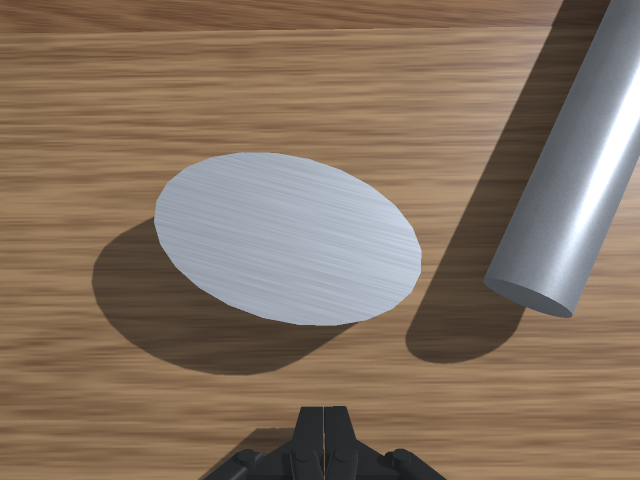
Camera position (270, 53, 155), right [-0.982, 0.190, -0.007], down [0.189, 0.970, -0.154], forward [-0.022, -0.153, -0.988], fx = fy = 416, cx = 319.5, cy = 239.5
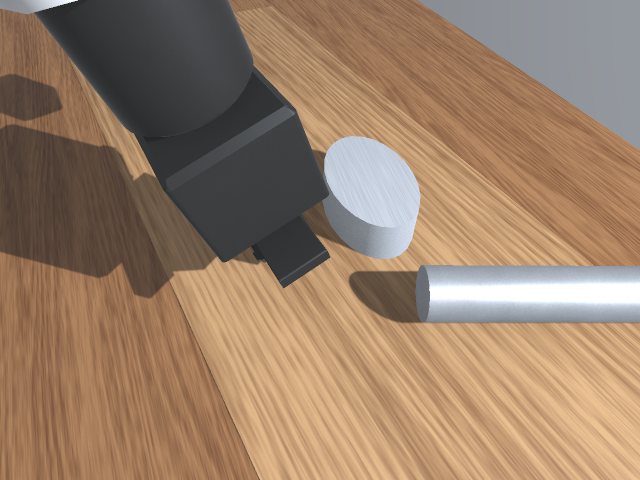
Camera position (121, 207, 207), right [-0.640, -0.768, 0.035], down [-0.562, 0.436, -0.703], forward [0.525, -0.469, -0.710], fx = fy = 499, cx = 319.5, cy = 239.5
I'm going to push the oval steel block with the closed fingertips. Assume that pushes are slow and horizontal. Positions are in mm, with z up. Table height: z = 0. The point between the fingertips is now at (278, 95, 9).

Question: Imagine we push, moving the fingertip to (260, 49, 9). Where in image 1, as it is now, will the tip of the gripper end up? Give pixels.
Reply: (350, 288)

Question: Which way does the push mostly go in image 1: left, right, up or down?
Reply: up

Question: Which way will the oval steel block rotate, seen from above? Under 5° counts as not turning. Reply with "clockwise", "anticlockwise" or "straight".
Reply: anticlockwise

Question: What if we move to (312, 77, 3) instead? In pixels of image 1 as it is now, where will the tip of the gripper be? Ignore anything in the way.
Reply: (220, 396)
